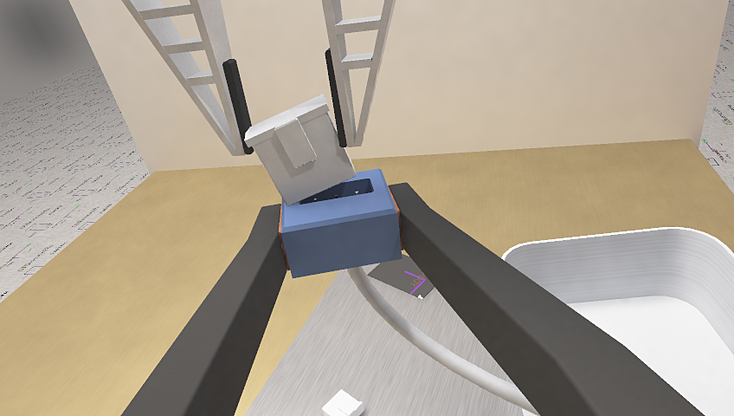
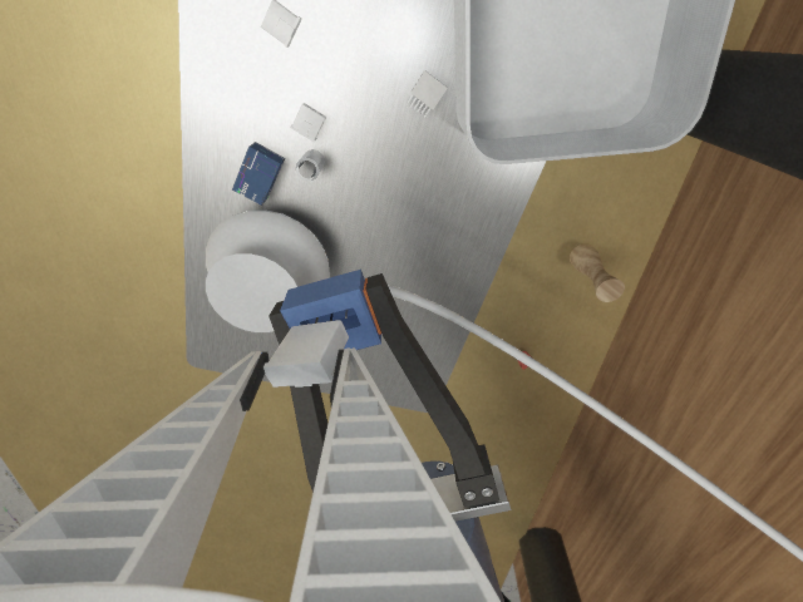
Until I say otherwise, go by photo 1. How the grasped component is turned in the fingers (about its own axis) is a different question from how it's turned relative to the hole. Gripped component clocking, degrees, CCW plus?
+16.9°

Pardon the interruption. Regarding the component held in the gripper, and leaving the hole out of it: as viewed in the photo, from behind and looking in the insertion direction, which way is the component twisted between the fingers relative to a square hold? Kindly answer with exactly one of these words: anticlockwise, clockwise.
anticlockwise

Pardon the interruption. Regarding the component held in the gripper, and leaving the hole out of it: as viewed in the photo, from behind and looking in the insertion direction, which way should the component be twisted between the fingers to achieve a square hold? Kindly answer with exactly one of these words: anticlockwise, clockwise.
clockwise

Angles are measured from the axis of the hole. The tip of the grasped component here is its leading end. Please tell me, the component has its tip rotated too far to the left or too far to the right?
Too far to the right.

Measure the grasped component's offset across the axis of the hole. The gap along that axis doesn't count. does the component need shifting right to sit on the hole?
yes

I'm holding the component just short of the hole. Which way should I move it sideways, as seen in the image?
Right.

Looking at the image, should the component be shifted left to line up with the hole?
No
